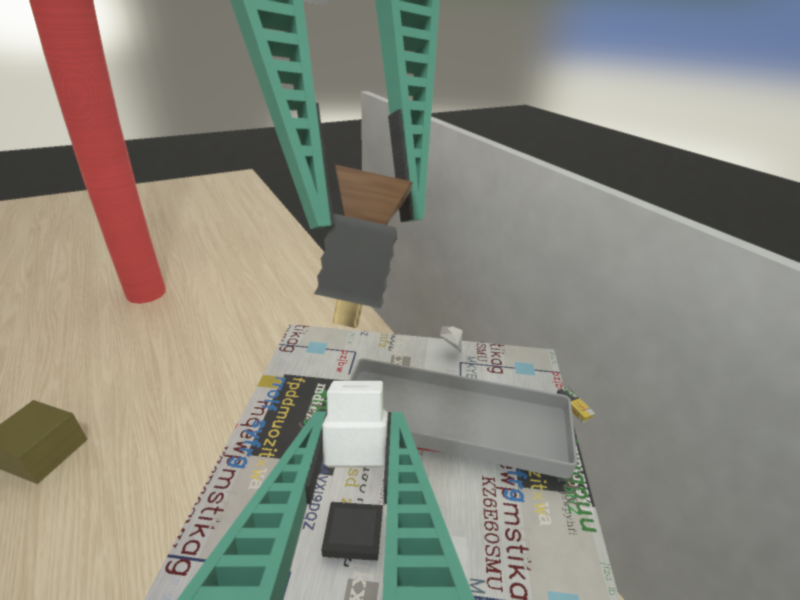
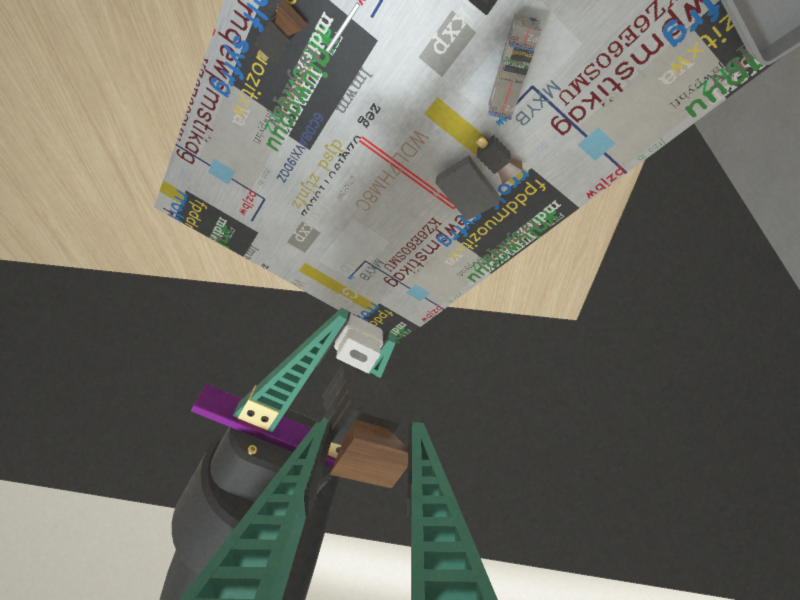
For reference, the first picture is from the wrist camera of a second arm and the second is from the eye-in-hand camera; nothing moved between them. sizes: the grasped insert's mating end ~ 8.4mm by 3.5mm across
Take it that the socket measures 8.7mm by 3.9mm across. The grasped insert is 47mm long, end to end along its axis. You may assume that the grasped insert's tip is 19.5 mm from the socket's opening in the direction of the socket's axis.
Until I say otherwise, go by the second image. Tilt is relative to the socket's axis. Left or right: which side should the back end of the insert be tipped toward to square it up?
Left

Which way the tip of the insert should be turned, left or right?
It should be turned to the right.

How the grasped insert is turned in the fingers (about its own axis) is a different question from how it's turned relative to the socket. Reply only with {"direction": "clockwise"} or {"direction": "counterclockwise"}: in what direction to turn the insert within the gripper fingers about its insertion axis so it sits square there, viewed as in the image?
{"direction": "counterclockwise"}

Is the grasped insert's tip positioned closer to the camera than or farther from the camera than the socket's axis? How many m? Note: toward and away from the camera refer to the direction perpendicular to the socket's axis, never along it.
0.0019 m closer

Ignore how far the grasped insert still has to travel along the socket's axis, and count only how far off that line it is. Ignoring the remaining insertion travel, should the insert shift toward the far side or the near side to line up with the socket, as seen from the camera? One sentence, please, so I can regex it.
It should shift toward the far side.

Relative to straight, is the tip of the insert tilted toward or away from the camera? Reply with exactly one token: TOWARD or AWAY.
TOWARD

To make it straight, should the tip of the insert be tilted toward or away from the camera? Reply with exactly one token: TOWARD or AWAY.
AWAY

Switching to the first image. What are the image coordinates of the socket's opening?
(355, 385)

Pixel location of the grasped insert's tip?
(345, 325)

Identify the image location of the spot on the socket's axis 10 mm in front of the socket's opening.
(355, 355)

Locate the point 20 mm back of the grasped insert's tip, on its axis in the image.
(357, 263)

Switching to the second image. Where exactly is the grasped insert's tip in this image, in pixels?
(351, 374)

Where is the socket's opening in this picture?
(358, 355)

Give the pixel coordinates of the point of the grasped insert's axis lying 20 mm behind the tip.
(359, 407)

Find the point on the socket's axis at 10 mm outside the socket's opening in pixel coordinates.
(358, 367)

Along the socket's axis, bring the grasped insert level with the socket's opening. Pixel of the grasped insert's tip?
(352, 351)

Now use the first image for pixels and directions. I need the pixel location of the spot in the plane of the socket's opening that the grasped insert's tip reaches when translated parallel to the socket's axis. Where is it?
(345, 385)
